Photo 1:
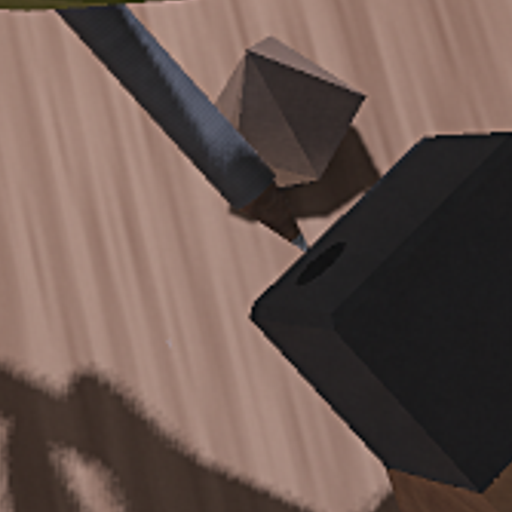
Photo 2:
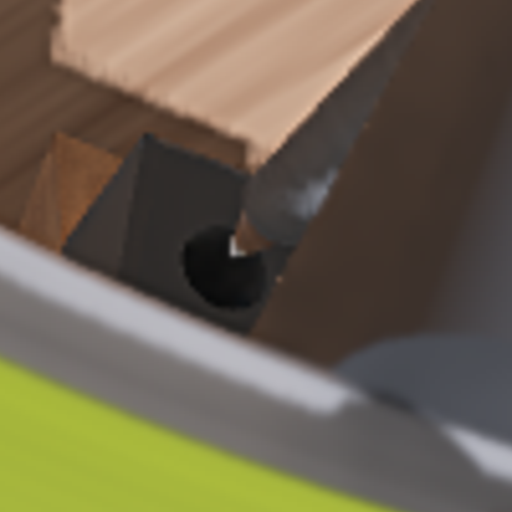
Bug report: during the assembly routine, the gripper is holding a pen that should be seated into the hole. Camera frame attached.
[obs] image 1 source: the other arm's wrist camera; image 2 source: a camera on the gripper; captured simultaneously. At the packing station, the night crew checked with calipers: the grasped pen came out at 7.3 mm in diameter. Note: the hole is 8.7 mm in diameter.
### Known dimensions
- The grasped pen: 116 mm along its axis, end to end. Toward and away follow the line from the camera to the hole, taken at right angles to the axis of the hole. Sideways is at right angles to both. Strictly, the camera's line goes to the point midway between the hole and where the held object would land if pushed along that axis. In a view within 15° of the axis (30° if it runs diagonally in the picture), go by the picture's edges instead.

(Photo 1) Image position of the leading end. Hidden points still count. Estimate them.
(308, 251)
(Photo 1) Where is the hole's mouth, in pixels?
(320, 263)
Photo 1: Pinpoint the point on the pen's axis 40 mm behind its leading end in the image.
(108, 28)
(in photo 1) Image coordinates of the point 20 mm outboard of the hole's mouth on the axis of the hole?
(223, 154)
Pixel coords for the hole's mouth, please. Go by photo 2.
(224, 268)
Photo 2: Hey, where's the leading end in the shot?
(234, 253)
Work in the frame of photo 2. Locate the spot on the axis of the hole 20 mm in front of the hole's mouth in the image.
(310, 181)
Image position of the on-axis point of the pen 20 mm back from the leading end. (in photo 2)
(322, 164)
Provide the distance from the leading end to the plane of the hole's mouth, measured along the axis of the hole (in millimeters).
2.3 mm
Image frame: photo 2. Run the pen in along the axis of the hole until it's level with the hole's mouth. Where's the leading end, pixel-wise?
(225, 262)
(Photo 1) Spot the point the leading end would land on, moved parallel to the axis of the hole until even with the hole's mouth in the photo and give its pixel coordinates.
(319, 263)
